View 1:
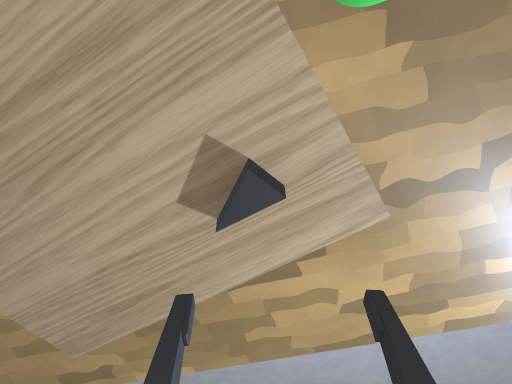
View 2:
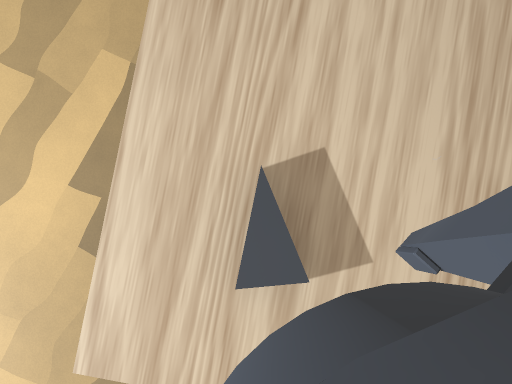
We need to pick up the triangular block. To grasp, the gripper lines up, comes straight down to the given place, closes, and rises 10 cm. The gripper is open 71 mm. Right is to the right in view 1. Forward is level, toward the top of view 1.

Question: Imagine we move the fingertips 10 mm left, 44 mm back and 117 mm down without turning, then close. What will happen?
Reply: It's held firmly, and lifts cleanly.

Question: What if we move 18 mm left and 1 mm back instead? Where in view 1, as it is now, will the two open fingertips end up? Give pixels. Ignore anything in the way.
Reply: [151, 302] and [321, 298]

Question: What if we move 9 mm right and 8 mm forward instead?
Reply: [214, 285] and [389, 281]

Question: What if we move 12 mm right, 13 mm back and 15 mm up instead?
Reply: [223, 349] and [398, 346]

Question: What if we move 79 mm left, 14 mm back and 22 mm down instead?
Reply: [41, 284] and [186, 281]
